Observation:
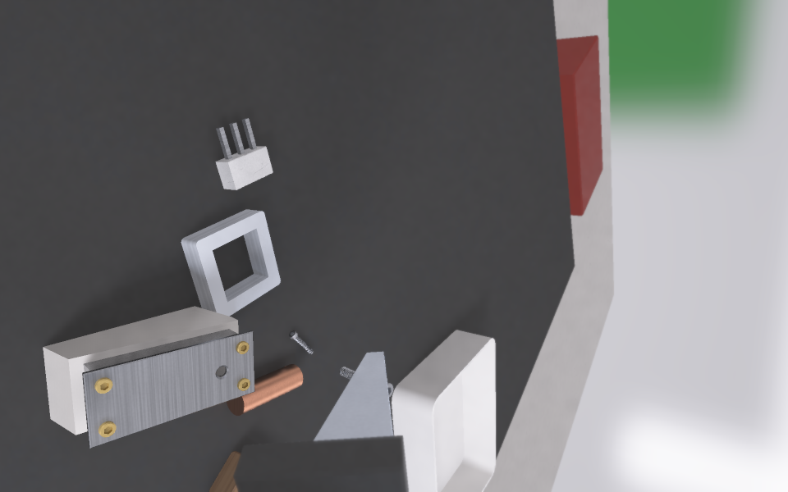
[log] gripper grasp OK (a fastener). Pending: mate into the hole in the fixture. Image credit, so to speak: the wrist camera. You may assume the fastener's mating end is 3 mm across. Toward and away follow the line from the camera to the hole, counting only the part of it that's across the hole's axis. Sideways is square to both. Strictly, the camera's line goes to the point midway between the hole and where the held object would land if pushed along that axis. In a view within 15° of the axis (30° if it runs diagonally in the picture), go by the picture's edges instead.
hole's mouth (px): (222, 372)
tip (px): (342, 370)
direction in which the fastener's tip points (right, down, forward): [-0.66, -0.08, 0.75]

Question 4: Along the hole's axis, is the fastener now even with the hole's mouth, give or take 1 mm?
no
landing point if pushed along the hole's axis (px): (250, 325)
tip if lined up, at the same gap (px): (311, 431)

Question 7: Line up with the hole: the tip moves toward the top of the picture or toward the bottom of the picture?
down

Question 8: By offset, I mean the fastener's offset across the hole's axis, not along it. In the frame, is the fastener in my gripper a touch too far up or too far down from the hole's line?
up

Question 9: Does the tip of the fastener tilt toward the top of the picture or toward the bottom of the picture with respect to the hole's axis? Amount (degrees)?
0.9° down
